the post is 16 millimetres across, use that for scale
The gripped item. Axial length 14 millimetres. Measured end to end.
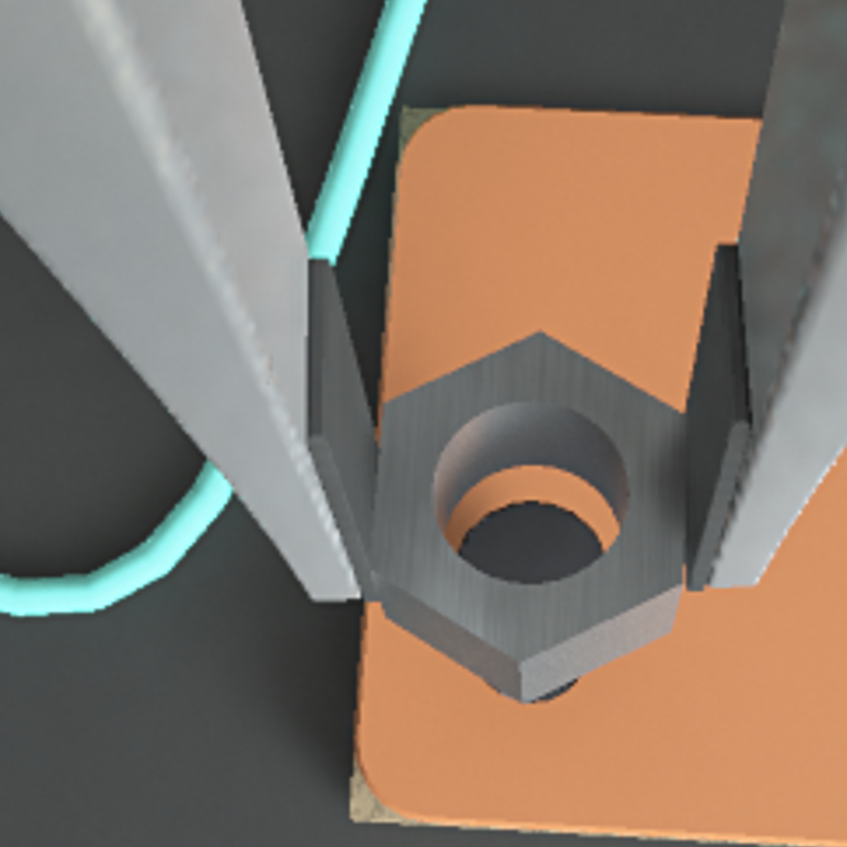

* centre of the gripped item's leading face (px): [532, 548]
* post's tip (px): [532, 575]
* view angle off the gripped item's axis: 20°
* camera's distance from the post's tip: 15.3 cm
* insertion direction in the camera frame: [0.01, 0.16, 0.99]
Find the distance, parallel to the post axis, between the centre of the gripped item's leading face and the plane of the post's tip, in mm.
Can't tell exactly from nearly end-on: roughly 3 to 20 mm. A look from the side would help.
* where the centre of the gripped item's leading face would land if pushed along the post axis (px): [532, 574]
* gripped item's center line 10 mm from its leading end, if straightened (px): [532, 524]
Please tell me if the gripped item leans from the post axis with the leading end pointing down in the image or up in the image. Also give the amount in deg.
down, 9°
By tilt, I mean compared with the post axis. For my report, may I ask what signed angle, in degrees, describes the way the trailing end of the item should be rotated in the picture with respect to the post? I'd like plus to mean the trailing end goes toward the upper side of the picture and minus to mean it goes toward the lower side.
-9°
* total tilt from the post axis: 9°
